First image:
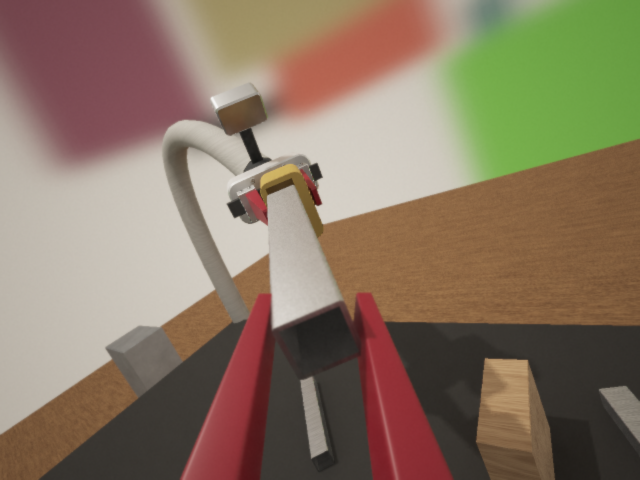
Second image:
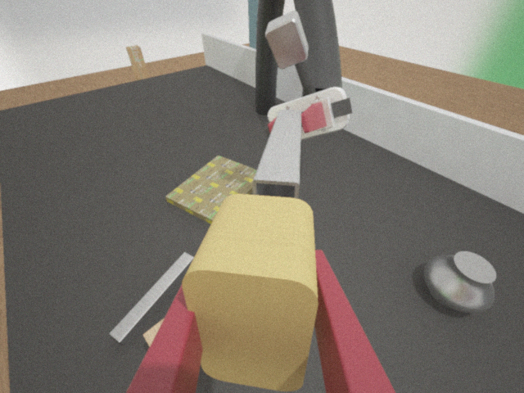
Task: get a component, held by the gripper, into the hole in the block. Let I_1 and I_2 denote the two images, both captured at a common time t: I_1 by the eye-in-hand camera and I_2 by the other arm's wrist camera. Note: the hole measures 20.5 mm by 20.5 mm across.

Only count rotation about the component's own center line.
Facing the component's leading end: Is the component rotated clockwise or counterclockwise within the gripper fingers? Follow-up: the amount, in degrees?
21 degrees clockwise
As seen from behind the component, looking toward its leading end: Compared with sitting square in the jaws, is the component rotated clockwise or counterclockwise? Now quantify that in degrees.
21 degrees counterclockwise
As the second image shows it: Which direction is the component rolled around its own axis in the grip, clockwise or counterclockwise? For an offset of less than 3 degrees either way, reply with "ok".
Clockwise
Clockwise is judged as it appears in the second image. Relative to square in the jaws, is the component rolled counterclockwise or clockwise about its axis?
Clockwise
